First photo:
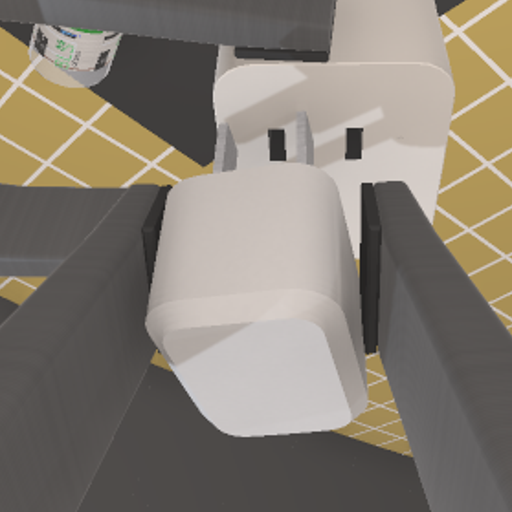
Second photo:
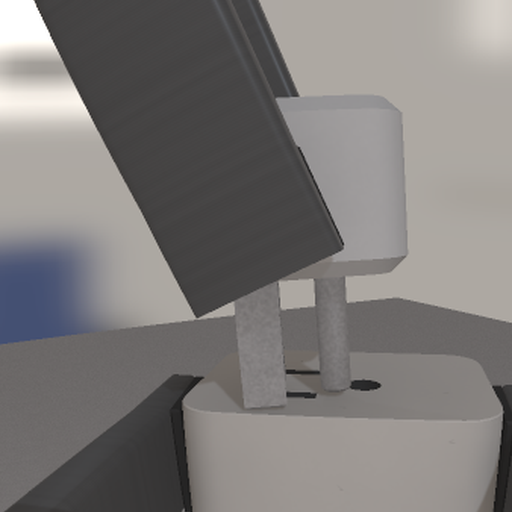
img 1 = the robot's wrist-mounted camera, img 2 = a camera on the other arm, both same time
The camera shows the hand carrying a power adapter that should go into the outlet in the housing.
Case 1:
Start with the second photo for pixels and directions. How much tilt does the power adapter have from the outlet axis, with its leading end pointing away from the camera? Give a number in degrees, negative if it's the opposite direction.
-0.6
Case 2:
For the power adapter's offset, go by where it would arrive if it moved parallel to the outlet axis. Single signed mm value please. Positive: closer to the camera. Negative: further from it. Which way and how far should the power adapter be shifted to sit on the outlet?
-6.5
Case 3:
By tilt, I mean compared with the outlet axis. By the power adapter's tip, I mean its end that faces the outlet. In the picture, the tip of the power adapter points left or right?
right
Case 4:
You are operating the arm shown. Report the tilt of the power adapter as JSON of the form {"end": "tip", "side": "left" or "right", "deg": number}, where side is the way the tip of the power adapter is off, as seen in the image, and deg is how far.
{"end": "tip", "side": "right", "deg": 3.8}
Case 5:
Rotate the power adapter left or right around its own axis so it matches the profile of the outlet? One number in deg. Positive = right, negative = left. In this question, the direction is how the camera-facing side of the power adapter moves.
-10.2
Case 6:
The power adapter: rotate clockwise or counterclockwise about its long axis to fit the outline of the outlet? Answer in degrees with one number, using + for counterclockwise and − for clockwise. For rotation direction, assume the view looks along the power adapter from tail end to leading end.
-10.2
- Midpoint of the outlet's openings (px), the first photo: (315, 165)
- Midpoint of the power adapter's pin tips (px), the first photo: (273, 153)
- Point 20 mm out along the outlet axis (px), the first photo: (317, 261)
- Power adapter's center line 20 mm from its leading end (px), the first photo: (269, 245)
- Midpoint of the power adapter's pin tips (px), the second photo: (299, 391)
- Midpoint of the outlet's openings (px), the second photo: (328, 383)
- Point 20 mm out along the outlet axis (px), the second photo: (329, 265)
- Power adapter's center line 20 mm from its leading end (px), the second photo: (289, 265)
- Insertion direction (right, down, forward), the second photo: [-0.02, 0.97, 0.23]
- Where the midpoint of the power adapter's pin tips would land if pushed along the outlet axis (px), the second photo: (299, 396)
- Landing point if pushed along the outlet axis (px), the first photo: (273, 150)
